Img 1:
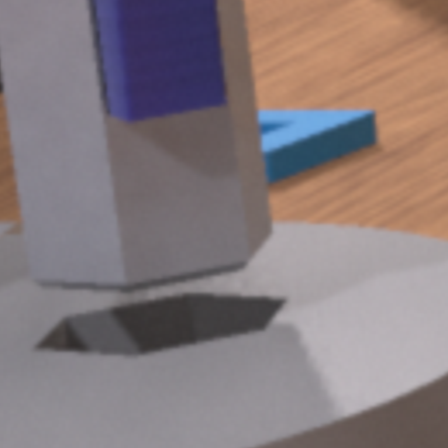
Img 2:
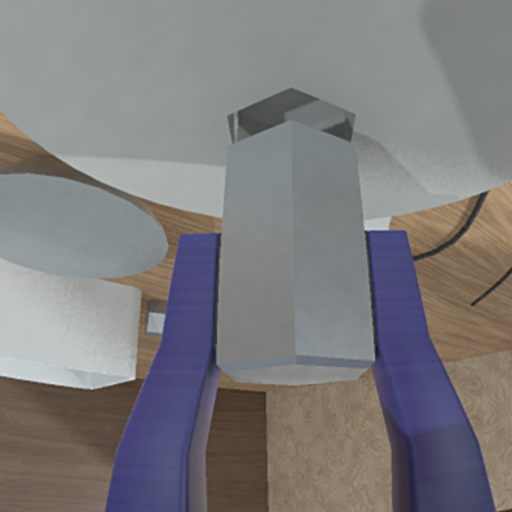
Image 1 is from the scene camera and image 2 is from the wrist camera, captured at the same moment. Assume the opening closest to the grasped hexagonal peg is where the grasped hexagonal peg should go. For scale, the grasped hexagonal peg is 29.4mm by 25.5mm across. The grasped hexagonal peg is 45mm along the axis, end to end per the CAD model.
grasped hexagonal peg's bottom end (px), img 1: (154, 265)
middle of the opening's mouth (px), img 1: (162, 323)
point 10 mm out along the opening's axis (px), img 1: (150, 238)
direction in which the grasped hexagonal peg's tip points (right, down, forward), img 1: [0.13, 0.97, 0.22]
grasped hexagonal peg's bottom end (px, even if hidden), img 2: (291, 161)
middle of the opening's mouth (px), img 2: (291, 137)
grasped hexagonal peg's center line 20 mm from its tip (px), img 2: (293, 245)
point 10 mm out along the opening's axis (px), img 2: (292, 173)
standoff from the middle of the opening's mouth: 6.8 mm
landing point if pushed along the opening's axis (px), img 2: (291, 137)
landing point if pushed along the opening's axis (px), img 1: (162, 323)
